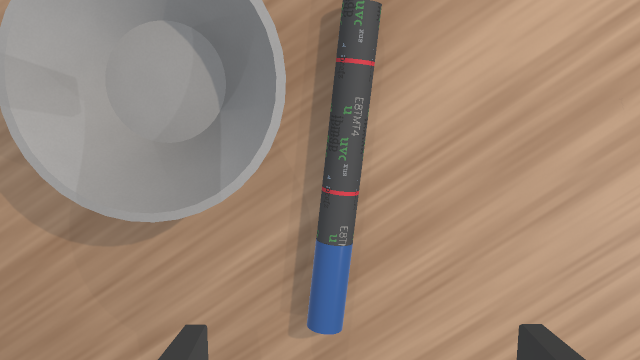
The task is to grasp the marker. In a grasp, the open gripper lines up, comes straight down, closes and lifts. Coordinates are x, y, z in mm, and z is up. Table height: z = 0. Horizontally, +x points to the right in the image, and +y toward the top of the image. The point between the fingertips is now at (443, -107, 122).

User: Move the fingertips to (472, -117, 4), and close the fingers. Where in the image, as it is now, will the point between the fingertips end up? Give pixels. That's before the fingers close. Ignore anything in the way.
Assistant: (404, 237)

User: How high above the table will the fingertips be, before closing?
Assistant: 4 mm

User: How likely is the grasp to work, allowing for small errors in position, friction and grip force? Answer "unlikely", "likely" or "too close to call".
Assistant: unlikely

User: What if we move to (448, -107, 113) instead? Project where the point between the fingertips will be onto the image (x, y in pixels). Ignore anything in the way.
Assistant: (381, 323)

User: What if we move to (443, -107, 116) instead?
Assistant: (360, 330)

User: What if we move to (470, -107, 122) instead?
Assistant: (488, 342)

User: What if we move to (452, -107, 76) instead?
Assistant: (379, 270)
